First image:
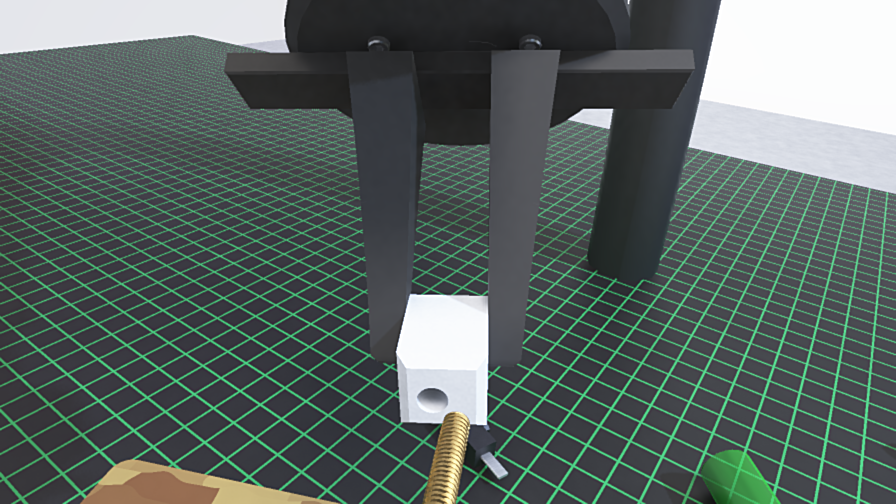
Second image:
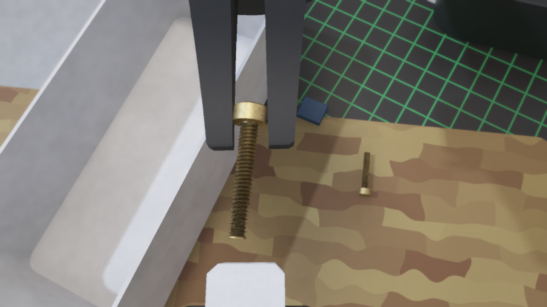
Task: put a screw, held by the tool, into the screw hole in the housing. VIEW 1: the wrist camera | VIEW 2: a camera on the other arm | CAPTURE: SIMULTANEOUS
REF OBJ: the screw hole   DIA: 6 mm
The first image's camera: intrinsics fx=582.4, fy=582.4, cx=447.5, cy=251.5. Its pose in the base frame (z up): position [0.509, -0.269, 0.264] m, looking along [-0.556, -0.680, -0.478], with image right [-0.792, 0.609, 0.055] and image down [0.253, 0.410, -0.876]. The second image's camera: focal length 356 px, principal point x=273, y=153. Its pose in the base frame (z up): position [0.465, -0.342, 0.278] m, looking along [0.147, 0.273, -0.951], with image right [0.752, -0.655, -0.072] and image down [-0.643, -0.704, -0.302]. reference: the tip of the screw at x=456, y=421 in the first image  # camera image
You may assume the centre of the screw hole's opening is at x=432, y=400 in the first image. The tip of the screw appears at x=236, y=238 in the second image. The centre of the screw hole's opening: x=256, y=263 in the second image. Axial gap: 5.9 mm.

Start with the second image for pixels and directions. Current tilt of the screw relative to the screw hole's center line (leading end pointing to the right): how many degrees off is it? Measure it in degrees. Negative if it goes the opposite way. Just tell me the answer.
-5

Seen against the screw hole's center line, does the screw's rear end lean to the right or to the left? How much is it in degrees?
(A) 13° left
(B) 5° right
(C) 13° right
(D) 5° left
B

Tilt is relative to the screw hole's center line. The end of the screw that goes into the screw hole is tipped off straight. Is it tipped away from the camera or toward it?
away

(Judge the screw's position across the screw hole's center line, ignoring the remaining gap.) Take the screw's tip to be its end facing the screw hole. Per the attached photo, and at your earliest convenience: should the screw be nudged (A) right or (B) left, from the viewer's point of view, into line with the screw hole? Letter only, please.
A
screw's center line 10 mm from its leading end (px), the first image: x=448, y=461
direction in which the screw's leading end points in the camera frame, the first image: [0.15, -0.39, 0.91]
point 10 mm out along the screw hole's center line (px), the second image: x=256, y=221
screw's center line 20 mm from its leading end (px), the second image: x=245, y=159
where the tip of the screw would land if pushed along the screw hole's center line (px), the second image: x=236, y=263
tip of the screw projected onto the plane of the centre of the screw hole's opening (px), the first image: x=458, y=399
